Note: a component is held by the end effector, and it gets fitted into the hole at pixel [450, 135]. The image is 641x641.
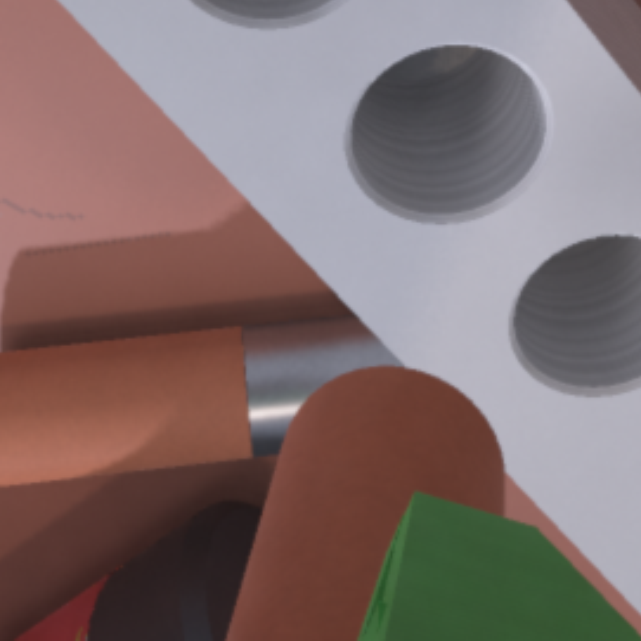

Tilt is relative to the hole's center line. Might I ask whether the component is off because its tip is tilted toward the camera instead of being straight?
No
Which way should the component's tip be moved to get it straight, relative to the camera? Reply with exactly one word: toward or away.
toward
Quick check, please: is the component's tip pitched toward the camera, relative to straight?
No
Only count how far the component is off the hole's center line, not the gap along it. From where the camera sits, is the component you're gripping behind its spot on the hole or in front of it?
Behind
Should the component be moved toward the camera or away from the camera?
toward the camera
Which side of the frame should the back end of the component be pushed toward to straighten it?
Right
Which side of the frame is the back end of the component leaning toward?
Left
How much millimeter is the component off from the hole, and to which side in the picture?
9 mm to the left
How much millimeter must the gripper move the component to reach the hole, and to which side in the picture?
9 mm to the right
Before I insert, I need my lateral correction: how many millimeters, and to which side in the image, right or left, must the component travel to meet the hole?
9 mm, right
